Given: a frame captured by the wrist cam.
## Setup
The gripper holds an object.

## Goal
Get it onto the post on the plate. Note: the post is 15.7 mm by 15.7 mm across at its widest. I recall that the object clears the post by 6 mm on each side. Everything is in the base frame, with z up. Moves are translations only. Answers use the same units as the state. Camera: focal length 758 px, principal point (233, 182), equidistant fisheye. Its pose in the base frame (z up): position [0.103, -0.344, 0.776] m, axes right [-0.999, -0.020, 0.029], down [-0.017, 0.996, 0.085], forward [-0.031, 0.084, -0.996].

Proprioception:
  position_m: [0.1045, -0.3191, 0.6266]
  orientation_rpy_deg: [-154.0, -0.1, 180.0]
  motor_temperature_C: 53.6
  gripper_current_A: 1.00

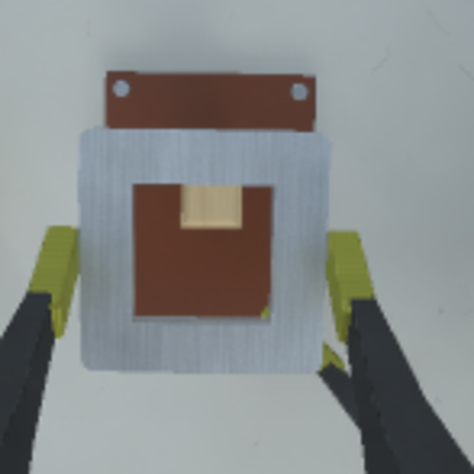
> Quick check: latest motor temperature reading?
53.6 C
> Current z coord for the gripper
0.6266
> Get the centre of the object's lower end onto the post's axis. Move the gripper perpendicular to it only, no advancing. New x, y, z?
[0.1027, -0.3250, 0.6266]
